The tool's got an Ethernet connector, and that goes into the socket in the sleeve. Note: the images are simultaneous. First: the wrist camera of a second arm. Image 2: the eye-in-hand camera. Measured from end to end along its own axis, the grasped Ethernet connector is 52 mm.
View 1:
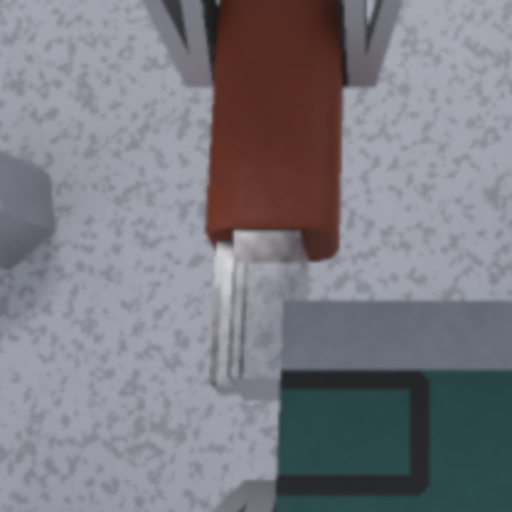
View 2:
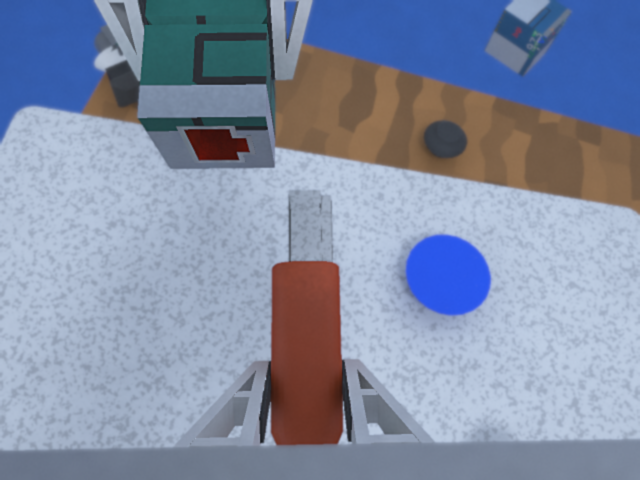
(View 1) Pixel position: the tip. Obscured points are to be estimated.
(267, 389)
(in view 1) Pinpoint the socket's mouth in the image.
(410, 330)
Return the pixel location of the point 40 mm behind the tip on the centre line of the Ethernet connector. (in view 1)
(282, 27)
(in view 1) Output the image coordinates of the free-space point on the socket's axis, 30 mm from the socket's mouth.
(412, 2)
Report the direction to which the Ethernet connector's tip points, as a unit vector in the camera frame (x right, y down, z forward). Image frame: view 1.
[0.00, 0.93, -0.36]
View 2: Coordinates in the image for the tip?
(305, 198)
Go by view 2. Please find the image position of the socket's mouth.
(213, 145)
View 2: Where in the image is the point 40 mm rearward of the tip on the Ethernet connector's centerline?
(307, 395)
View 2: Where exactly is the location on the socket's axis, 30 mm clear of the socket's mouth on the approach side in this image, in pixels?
(206, 327)
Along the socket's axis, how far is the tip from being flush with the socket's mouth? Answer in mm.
0.2 mm
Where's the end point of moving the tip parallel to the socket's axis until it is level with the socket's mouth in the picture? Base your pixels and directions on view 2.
(305, 198)
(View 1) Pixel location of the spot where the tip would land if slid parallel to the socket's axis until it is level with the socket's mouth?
(267, 391)
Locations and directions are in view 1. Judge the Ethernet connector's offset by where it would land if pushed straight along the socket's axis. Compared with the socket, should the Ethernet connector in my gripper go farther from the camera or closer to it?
It should go closer to the camera.
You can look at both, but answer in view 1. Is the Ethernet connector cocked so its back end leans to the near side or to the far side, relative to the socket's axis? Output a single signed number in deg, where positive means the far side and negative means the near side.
0
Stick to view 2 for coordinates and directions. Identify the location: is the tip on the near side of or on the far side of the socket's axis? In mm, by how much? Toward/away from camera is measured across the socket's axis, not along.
far side, 24.9 mm
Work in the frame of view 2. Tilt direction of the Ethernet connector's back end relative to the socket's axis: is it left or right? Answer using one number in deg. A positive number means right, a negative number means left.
0
